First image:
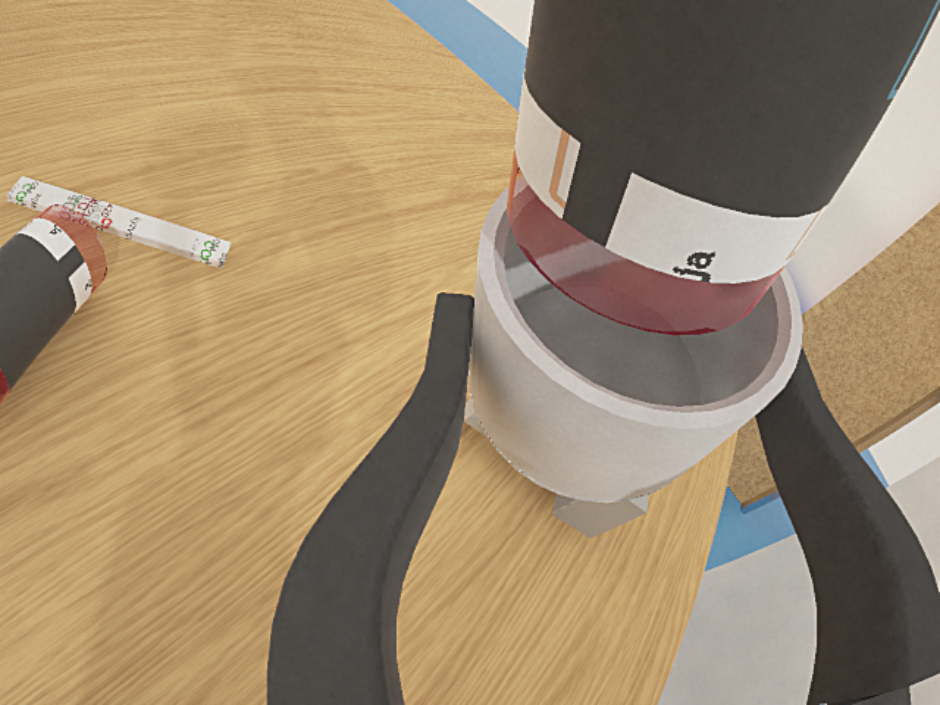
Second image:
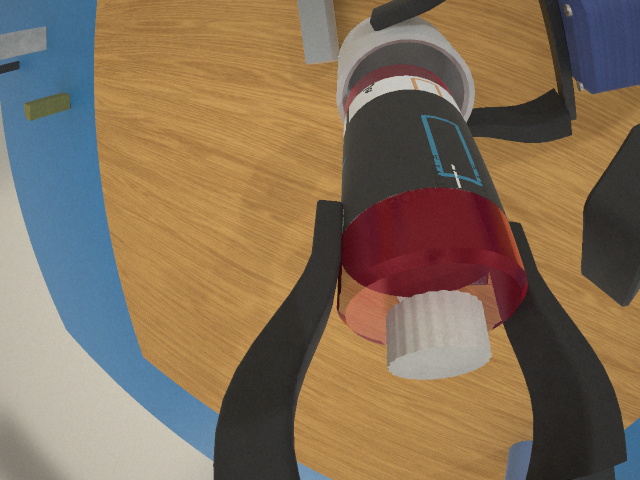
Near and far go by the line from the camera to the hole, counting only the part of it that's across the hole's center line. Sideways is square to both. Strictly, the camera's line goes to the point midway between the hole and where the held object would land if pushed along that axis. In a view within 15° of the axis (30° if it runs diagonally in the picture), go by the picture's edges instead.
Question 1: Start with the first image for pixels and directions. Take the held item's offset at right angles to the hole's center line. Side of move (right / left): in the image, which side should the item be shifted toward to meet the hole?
Right
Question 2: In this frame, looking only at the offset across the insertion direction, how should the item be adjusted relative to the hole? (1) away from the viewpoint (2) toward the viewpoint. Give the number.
2
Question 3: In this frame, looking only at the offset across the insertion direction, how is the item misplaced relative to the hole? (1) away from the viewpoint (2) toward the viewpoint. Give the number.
1
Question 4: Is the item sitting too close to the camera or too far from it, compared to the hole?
Too far
